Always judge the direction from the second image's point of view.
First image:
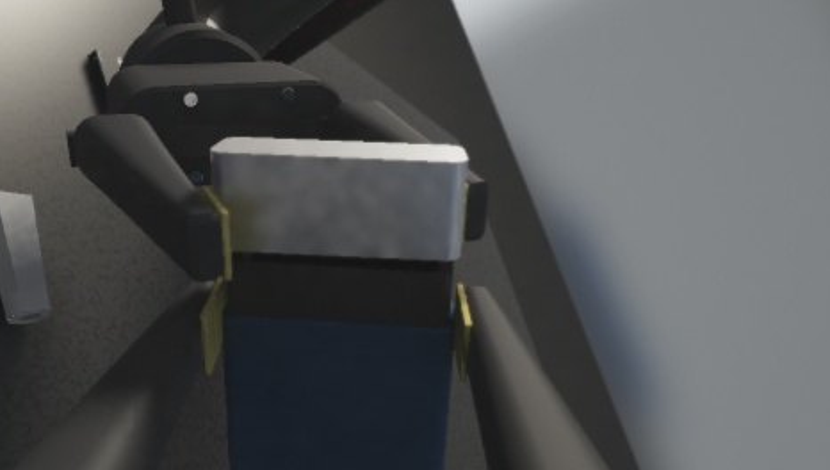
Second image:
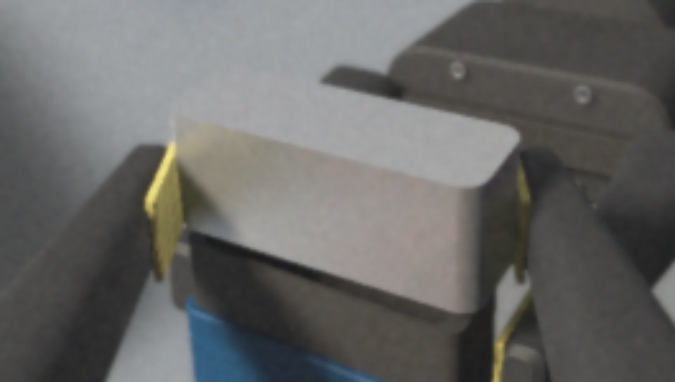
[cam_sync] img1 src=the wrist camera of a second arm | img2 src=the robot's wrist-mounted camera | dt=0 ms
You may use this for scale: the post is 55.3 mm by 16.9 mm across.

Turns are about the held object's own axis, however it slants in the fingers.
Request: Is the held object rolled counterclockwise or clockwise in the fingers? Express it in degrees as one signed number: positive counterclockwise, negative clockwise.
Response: -27
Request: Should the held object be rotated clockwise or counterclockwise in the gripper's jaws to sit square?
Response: counterclockwise
